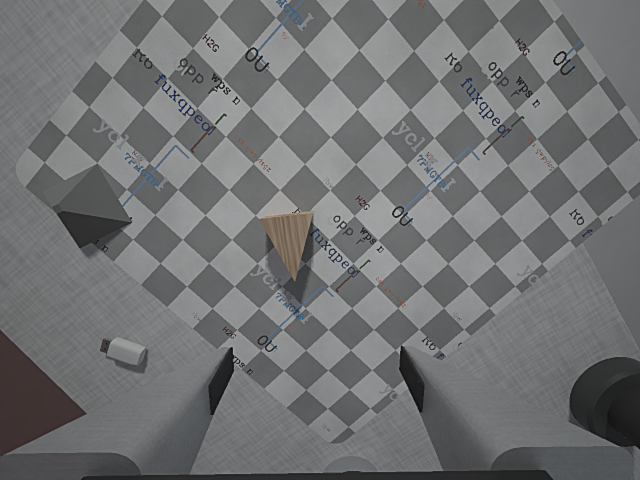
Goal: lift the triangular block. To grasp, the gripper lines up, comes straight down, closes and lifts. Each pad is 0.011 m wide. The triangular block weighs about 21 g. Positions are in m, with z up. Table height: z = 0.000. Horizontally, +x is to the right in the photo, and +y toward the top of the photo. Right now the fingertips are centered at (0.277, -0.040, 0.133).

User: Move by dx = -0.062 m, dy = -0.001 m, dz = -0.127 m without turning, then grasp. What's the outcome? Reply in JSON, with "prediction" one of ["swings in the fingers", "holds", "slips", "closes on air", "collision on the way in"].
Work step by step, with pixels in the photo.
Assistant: Open fingertips: (211, 272) and (287, 272)
Their height above the table: 0.005 m
Way in: a finger hits the triangular block at (290, 274).
Answer: {"prediction": "collision on the way in"}

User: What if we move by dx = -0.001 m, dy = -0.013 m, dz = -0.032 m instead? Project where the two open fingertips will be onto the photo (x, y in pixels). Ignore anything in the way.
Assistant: (251, 343) and (378, 342)

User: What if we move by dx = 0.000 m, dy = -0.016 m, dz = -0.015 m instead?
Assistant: (245, 367) and (388, 366)
